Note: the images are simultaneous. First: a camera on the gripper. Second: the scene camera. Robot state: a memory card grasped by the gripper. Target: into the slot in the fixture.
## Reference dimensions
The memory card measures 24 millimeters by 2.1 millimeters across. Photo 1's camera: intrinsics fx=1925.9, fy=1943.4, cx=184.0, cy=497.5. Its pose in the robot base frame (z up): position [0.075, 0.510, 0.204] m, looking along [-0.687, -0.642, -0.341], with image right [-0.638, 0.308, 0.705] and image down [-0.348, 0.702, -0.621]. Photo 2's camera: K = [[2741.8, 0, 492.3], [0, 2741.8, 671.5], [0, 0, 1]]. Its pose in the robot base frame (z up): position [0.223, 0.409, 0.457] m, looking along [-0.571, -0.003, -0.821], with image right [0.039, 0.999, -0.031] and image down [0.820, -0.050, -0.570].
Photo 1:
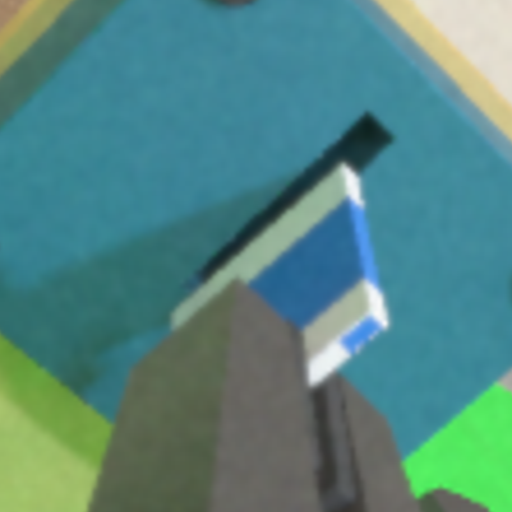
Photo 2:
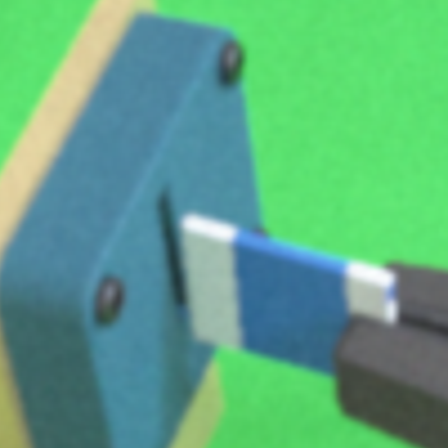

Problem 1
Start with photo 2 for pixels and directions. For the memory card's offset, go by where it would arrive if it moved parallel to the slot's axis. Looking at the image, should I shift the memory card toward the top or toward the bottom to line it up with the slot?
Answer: Shift it toward the top of the image.
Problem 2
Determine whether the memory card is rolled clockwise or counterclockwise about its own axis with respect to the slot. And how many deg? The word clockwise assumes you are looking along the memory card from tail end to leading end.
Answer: clockwise, 1°
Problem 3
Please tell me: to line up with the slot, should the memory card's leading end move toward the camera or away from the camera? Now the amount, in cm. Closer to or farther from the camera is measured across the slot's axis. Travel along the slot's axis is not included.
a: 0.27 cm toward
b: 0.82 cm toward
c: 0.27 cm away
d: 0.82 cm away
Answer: a
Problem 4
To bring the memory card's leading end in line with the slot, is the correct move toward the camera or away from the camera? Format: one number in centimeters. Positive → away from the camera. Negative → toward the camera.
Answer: -0.27
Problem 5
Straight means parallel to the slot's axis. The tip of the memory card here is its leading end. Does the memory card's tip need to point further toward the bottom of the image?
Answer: Yes
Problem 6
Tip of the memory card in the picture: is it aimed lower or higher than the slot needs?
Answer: higher
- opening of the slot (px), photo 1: (287, 214)
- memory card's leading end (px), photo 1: (262, 246)
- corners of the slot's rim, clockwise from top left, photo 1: (183, 285), (367, 112), (395, 140), (212, 310)
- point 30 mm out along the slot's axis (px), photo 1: (328, 355)
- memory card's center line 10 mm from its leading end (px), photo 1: (266, 290)
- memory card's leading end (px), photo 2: (190, 277)
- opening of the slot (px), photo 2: (173, 256)
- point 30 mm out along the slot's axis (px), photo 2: (366, 296)
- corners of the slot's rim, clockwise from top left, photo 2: (167, 181), (190, 306), (179, 326), (156, 203)
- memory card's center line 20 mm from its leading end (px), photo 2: (315, 314)
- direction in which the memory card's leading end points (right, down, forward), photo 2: [-0.94, -0.29, 0.19]
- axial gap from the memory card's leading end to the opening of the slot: 0.22 cm
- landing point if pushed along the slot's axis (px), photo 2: (176, 275)
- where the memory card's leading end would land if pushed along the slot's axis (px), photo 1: (259, 236)
